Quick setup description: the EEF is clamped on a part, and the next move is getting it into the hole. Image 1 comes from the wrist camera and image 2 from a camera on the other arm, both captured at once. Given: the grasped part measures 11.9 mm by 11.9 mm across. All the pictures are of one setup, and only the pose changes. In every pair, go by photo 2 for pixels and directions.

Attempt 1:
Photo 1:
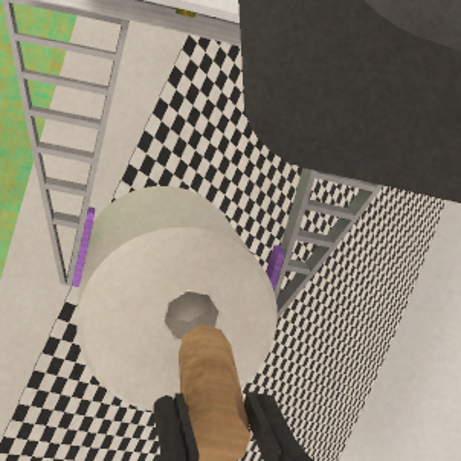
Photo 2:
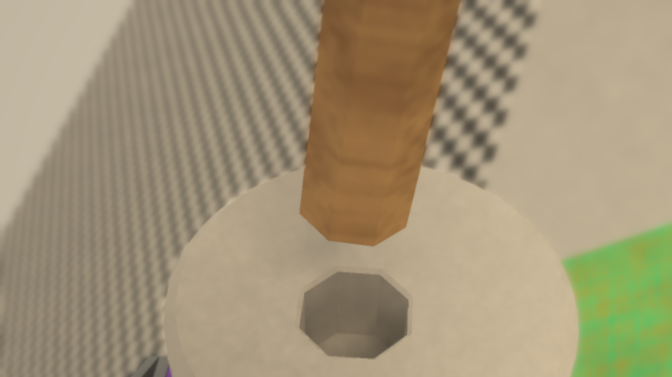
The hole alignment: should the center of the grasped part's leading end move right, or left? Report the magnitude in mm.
right, 0.6 mm

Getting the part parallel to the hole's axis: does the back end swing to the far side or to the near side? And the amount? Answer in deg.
0°

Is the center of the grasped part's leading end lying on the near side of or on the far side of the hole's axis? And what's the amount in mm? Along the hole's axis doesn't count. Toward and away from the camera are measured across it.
far side, 0.4 mm

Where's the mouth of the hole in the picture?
[355, 311]

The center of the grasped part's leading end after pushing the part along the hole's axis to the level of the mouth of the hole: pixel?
[350, 308]

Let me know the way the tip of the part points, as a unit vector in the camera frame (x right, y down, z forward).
[-0.19, 0.66, 0.73]

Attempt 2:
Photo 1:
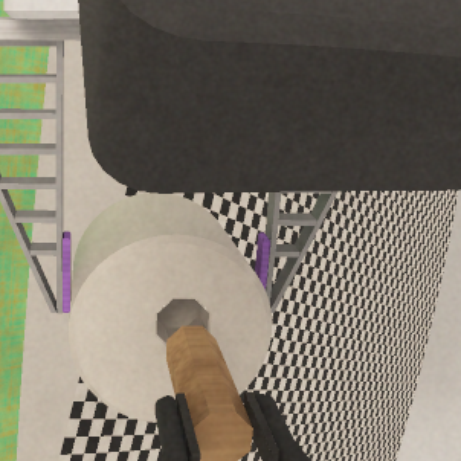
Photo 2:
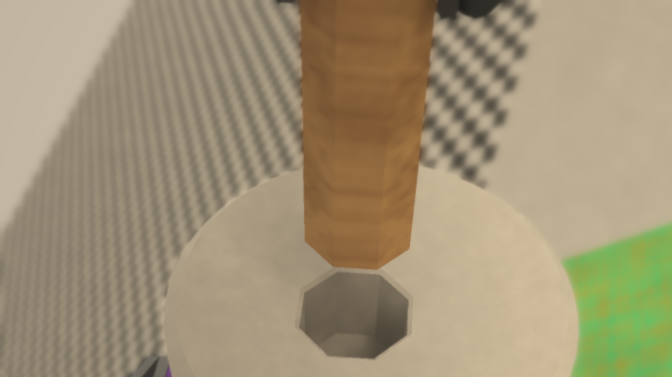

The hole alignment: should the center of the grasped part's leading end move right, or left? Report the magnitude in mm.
0.0 mm

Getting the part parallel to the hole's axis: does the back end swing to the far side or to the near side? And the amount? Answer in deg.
0°

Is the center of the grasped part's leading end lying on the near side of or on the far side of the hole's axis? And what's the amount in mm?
0.0 mm

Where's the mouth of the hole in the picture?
[355, 311]

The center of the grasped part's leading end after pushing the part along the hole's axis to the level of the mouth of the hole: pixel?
[355, 311]

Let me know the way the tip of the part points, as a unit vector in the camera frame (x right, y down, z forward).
[-0.10, 0.66, 0.74]

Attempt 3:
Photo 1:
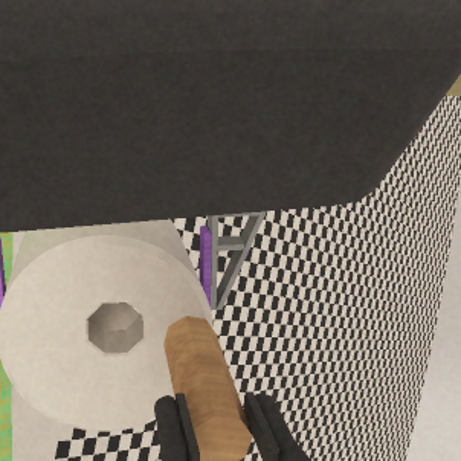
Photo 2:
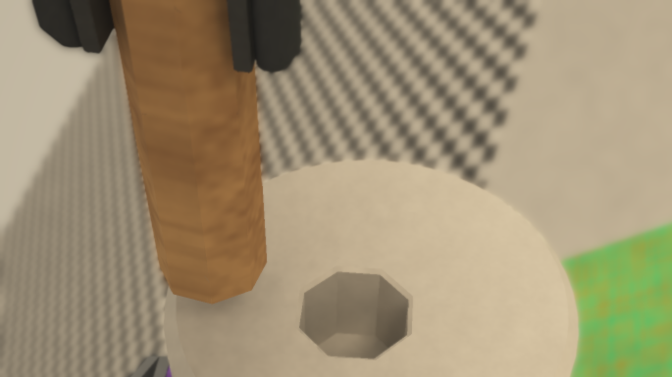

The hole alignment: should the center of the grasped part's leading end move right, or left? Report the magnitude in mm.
right, 17.2 mm

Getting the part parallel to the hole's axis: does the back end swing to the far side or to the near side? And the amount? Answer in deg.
near side, 3°

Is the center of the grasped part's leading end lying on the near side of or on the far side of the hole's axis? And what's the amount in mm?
far side, 3.5 mm

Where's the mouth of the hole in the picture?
[355, 311]

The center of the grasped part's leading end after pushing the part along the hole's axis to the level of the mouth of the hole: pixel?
[218, 297]

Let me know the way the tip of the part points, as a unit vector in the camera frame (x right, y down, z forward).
[-0.10, 0.70, 0.71]
